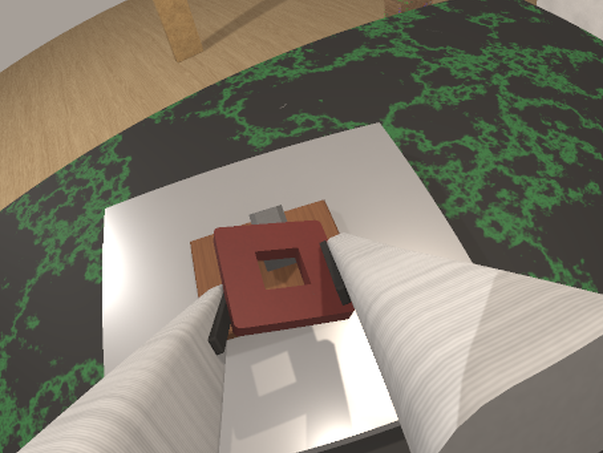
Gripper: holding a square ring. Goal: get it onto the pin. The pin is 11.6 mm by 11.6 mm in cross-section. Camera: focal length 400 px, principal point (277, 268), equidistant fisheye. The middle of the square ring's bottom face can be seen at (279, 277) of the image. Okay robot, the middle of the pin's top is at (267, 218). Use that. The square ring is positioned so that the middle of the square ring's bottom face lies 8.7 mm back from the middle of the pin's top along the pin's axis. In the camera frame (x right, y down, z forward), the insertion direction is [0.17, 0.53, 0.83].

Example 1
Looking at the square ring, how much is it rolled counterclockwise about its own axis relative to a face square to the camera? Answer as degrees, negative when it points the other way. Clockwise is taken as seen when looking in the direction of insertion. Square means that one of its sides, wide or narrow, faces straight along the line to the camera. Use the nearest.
28.4
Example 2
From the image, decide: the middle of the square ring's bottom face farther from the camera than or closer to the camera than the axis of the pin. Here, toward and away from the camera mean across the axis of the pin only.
closer
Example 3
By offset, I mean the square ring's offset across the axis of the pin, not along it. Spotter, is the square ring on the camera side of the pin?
Yes
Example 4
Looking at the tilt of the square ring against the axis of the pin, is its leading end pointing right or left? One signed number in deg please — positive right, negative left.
-20.2
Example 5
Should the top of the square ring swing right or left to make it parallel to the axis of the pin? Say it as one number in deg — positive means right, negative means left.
-20.2
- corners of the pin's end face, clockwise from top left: (254, 213), (276, 206), (281, 223), (259, 230)
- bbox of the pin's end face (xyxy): [254, 206, 281, 230]
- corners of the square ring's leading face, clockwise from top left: (212, 238), (315, 229), (351, 319), (233, 337)
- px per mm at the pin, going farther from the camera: 2.3
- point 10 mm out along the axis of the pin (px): (261, 197)
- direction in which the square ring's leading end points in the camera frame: [-0.17, 0.60, 0.78]
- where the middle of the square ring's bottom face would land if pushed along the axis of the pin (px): (284, 293)
